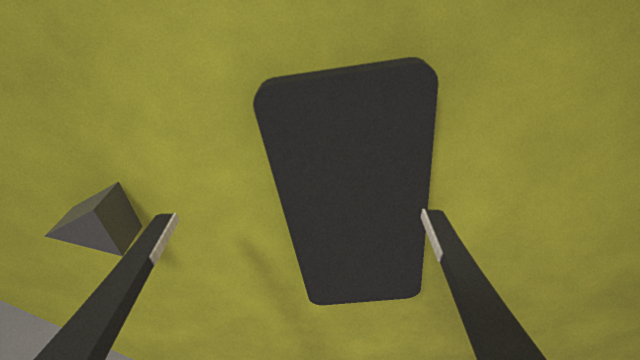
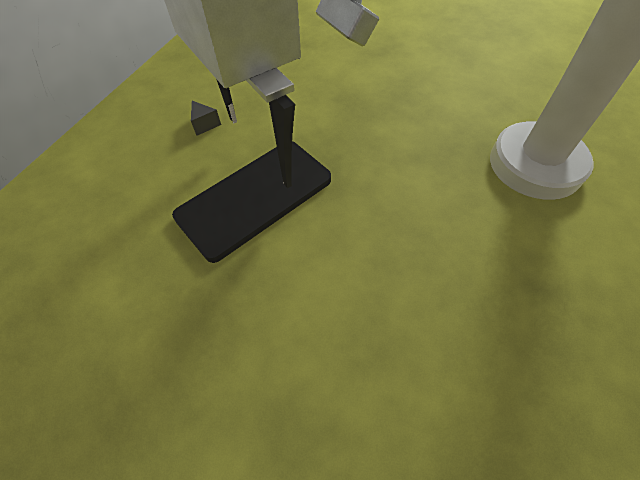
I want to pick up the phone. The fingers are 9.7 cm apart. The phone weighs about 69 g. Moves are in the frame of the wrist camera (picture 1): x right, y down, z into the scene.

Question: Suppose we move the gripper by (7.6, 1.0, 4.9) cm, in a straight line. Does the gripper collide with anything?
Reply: Yes.

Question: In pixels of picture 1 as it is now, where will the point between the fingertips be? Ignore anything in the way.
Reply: (440, 222)
